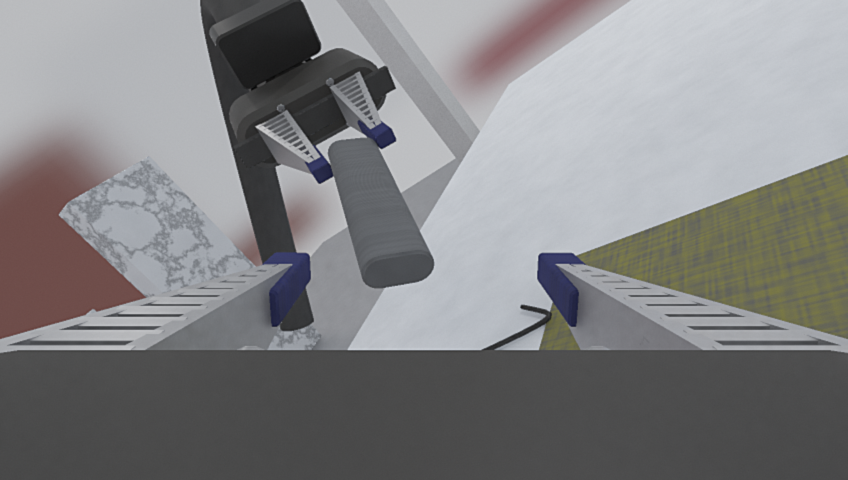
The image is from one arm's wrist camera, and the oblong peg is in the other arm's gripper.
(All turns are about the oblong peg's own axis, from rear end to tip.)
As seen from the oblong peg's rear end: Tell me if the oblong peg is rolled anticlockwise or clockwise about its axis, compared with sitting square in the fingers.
anticlockwise
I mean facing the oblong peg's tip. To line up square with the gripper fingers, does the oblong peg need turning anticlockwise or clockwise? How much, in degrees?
20° anticlockwise
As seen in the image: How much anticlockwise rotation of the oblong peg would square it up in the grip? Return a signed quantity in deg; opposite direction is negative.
20
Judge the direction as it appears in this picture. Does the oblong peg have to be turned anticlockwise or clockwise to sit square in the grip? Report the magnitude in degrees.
20° anticlockwise
